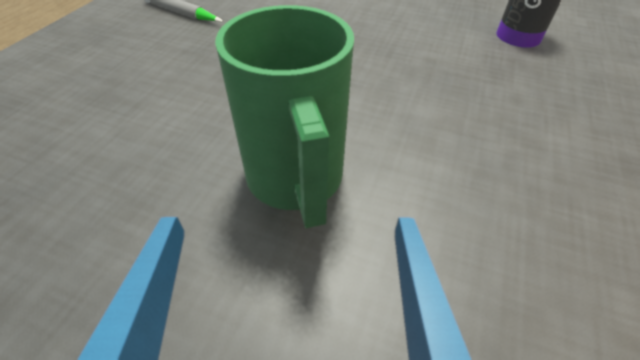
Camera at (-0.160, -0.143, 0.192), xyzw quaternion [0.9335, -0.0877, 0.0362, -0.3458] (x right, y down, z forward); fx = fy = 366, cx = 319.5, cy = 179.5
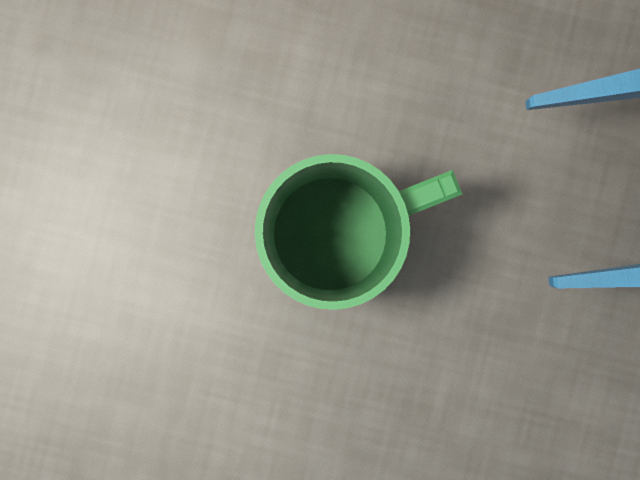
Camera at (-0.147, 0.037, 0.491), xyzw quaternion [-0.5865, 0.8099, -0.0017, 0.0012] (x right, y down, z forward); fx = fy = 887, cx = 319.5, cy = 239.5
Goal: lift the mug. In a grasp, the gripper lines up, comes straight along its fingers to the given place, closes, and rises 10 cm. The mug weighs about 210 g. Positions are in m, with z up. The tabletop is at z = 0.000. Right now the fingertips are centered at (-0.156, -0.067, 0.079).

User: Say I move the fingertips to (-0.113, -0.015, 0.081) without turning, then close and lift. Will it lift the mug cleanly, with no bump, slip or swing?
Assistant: Yes
